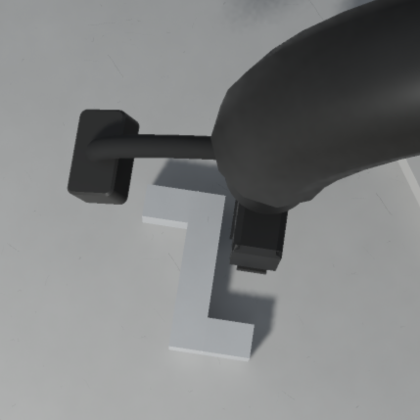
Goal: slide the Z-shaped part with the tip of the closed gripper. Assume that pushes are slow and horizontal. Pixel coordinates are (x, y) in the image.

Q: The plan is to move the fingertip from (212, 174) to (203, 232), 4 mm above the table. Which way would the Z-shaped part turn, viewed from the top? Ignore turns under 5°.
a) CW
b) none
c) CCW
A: b
